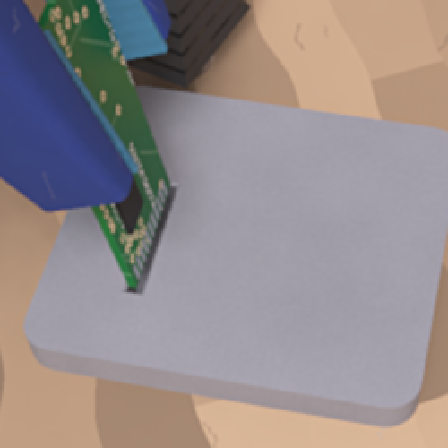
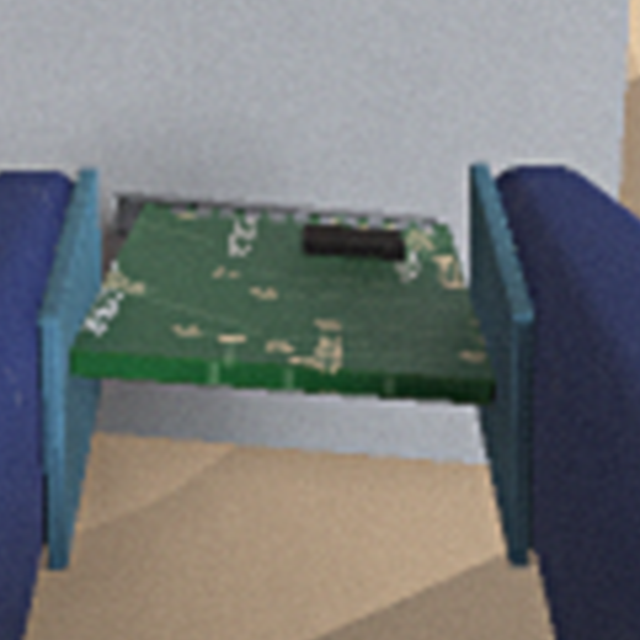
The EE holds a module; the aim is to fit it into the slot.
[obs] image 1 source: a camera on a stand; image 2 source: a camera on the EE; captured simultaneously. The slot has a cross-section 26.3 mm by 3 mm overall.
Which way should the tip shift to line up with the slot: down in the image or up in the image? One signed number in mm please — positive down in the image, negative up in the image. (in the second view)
0.4

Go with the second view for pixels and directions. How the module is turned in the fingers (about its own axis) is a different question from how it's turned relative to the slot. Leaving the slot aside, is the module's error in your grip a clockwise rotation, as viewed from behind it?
Yes

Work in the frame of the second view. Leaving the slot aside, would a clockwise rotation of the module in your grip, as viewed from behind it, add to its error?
Yes

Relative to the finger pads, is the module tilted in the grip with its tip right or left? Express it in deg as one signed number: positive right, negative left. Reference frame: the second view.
1

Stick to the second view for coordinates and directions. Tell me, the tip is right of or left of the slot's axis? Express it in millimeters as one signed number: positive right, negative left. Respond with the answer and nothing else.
2.0

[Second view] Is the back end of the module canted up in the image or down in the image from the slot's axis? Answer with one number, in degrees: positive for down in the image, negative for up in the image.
9

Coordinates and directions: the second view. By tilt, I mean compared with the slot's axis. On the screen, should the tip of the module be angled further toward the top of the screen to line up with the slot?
No

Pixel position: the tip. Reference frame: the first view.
[150, 234]

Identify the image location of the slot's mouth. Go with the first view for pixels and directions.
[152, 235]

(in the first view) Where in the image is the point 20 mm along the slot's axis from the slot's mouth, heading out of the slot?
[138, 164]

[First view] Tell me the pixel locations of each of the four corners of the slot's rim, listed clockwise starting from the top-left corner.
[162, 182], [177, 185], [141, 292], [125, 289]

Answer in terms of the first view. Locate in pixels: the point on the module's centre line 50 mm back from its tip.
[60, 18]

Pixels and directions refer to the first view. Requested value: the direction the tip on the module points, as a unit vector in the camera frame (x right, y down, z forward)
[0.16, 0.53, 0.83]

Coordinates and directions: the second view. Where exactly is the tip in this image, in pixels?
[295, 223]

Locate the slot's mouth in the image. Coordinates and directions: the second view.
[271, 228]

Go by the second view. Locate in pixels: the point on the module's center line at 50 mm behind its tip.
[282, 364]

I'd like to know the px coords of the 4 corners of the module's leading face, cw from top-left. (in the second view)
[145, 202], [448, 224], [447, 243], [144, 222]

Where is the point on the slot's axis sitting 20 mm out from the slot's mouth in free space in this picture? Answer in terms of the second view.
[268, 232]

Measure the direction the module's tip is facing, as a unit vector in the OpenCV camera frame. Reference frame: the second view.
[0.04, -0.04, 1.00]

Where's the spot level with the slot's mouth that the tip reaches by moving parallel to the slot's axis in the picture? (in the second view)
[296, 222]

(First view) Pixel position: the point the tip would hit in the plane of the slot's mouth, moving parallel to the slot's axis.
[152, 244]
